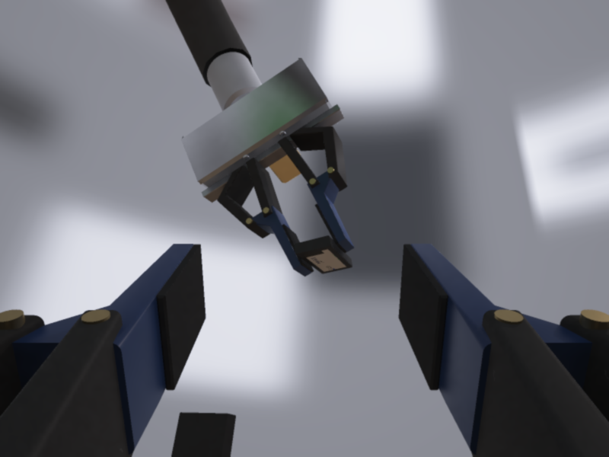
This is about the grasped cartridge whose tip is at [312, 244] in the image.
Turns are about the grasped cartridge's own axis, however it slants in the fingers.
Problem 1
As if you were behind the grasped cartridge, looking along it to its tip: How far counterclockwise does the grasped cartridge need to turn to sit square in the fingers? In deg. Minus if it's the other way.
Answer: -18
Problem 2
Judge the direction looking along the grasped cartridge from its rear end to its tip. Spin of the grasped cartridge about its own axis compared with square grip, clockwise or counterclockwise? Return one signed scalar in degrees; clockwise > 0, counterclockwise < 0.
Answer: -18
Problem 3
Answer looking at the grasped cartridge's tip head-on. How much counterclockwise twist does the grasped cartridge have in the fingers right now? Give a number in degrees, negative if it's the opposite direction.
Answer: -18
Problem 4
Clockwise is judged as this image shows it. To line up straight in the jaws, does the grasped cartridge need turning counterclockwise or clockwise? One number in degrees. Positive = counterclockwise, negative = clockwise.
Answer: 18
